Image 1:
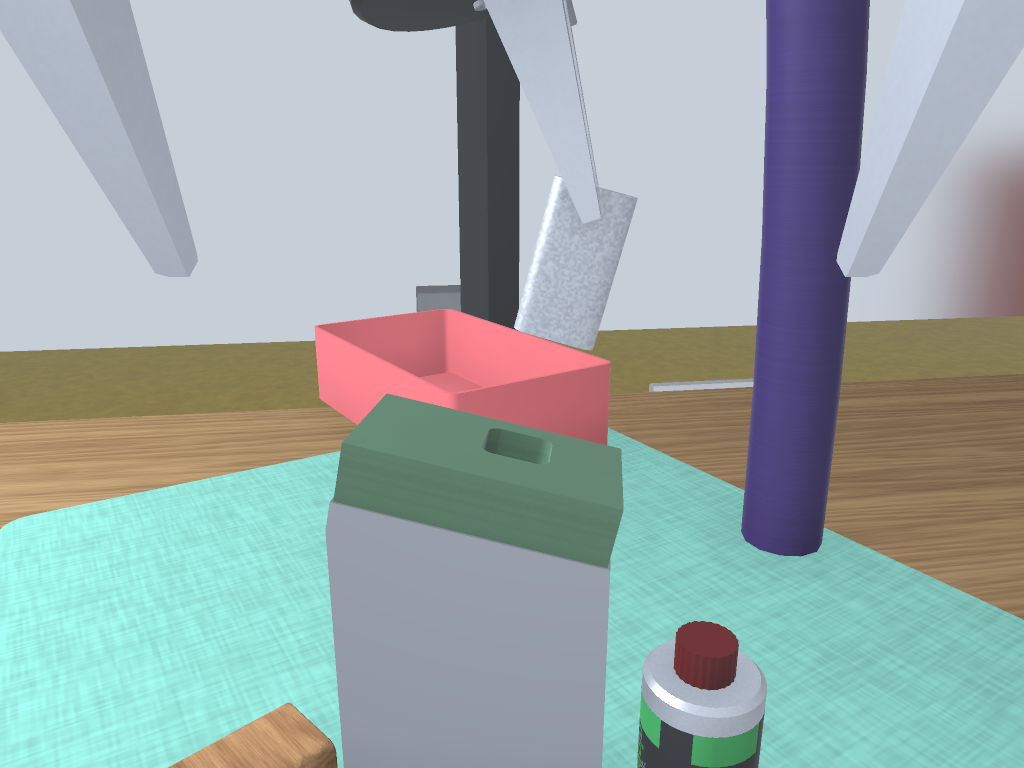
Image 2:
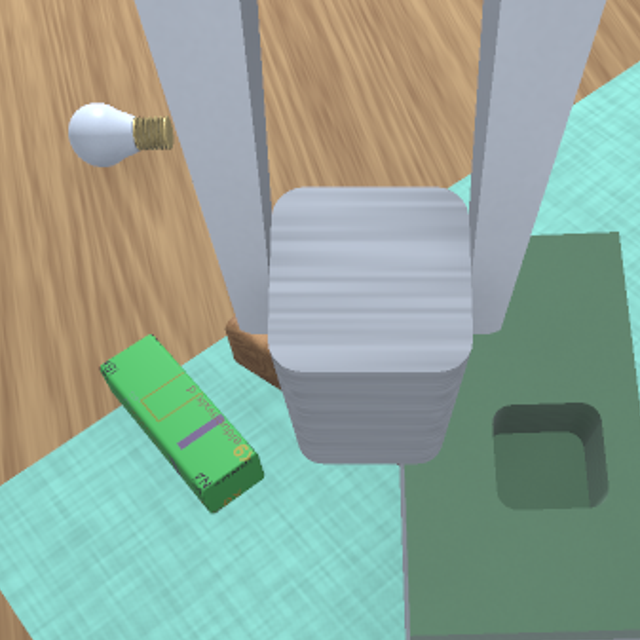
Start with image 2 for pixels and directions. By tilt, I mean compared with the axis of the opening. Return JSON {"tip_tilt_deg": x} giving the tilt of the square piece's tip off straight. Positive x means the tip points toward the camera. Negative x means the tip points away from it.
{"tip_tilt_deg": -2}
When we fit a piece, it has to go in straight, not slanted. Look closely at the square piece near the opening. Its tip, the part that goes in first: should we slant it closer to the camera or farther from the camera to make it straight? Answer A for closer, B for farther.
A
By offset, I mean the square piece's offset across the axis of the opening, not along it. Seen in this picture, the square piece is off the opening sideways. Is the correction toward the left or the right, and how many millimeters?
Toward the right, 29.8 mm
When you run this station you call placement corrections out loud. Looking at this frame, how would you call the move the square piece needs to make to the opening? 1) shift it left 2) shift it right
2
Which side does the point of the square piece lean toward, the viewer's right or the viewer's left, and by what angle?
The viewer's left, 3°
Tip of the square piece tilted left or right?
Left
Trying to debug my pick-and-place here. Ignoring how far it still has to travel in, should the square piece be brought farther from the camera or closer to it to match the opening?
Farther
